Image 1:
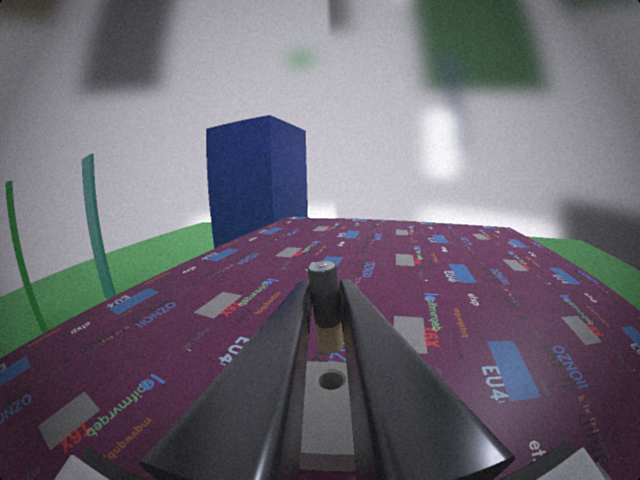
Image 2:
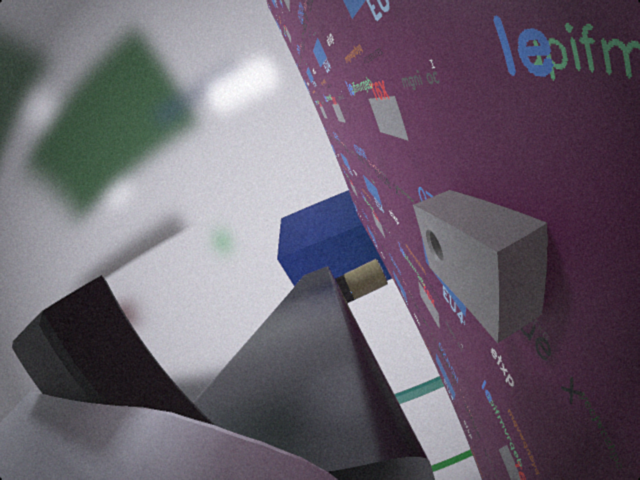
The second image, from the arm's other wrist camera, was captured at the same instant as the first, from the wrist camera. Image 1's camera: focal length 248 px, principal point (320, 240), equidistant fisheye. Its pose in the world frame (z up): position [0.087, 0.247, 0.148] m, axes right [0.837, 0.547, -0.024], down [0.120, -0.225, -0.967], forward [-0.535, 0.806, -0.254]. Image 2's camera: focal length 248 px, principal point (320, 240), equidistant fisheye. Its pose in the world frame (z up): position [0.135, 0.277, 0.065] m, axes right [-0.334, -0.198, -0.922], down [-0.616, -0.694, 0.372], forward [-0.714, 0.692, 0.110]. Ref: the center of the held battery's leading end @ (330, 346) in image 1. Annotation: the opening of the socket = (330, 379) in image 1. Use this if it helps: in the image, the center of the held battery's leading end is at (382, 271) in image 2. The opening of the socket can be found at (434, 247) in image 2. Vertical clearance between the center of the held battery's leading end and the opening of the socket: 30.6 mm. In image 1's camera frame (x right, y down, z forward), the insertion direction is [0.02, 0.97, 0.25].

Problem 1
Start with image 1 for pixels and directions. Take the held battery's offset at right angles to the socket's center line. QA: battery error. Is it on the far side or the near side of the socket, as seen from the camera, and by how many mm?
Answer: Near side, 2 mm

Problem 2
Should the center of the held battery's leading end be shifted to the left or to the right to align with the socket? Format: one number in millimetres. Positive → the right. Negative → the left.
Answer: 0
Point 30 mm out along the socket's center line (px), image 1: (330, 344)
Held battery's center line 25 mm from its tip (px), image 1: (326, 309)
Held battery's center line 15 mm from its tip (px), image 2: (355, 284)
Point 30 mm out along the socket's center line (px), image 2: (382, 269)
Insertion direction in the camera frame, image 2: [0.92, -0.37, -0.11]
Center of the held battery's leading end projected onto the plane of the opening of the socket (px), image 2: (436, 248)
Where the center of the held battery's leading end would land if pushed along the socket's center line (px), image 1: (330, 381)
